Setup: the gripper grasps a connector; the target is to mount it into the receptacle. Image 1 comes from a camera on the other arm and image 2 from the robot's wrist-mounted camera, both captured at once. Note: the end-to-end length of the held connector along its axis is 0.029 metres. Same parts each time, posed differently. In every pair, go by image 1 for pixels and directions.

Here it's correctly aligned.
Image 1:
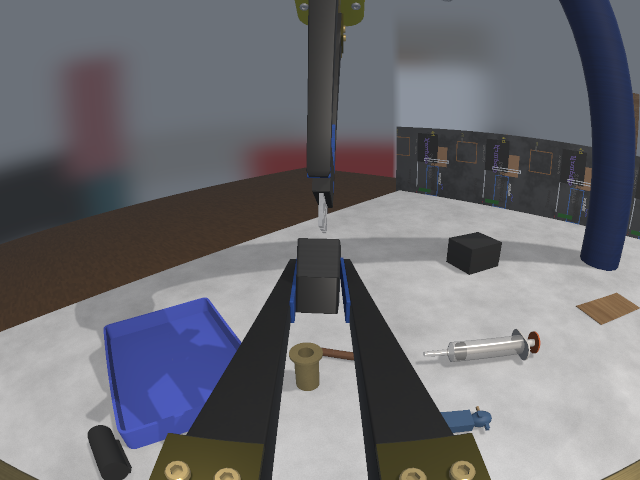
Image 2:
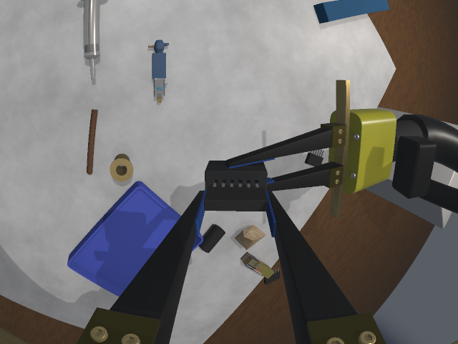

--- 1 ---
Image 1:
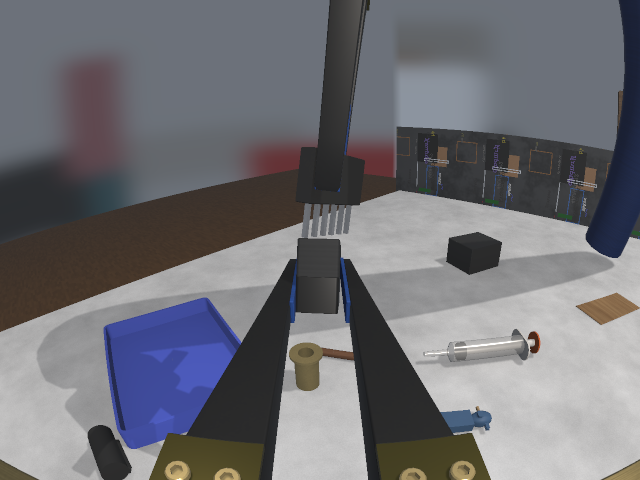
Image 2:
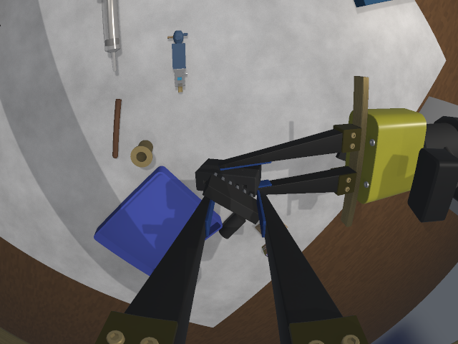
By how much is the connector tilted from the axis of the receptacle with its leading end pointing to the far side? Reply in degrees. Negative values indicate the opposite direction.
13.8
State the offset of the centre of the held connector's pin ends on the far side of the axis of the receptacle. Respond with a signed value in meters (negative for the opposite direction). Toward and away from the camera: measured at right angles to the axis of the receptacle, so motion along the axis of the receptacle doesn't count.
-0.007
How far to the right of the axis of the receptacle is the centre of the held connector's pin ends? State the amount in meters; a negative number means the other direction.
0.002
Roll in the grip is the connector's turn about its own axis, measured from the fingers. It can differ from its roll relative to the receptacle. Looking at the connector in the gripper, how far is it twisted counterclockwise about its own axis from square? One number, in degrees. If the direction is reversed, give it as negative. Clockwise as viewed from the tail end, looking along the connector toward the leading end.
-31.3
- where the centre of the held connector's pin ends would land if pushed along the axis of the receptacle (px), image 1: (326, 241)
